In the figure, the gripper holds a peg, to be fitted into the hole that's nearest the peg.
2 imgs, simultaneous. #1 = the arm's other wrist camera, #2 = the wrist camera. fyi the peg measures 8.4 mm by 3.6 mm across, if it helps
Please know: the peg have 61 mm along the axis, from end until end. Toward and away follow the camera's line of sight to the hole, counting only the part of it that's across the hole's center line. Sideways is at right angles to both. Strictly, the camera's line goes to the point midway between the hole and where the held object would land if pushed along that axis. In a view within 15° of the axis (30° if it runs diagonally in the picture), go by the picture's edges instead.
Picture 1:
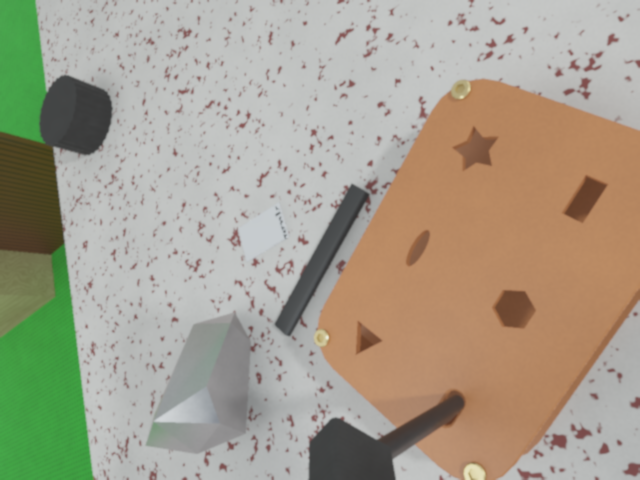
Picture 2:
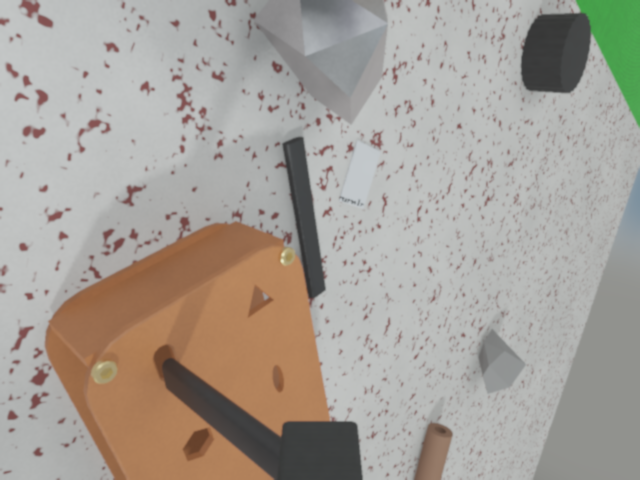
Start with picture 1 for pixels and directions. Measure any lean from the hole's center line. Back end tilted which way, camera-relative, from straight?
Away from the camera.

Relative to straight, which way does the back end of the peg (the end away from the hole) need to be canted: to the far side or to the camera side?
Camera side

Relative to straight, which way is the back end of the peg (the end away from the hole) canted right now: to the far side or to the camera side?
Far side

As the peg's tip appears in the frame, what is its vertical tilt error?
Tip tilted up

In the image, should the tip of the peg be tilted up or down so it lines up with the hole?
down

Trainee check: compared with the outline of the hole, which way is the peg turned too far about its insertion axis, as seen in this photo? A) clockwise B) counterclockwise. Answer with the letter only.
A

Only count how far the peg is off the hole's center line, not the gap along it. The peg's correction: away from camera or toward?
Away from the camera.

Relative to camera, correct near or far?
Far
